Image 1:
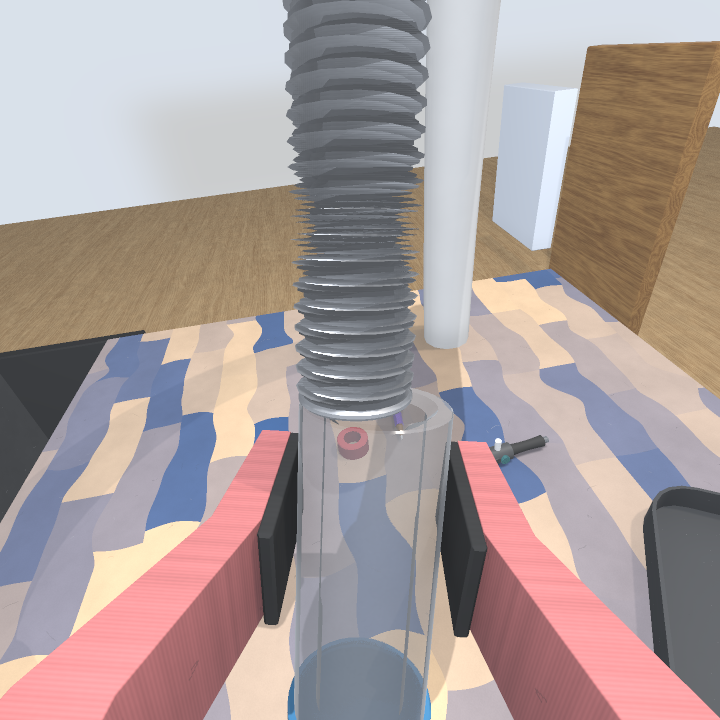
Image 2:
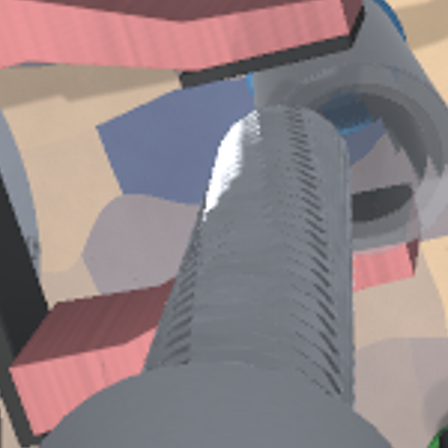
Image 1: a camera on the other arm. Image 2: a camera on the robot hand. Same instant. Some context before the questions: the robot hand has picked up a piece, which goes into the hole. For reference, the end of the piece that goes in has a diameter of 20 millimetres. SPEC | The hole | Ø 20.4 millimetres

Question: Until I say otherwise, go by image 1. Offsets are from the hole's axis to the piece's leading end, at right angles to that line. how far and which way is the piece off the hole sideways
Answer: 3.9 mm left
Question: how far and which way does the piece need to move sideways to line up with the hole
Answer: 3.9 mm right
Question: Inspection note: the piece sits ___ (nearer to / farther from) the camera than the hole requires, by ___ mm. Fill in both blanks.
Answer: Nearer to, 11.1 mm
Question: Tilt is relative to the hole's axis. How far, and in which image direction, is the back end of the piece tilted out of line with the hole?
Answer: 2° to the left
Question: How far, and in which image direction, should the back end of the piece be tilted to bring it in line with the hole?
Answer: 2° to the right
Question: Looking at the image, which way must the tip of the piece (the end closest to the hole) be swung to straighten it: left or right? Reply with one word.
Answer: left
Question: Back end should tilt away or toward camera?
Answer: away
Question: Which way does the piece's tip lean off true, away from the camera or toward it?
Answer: Away
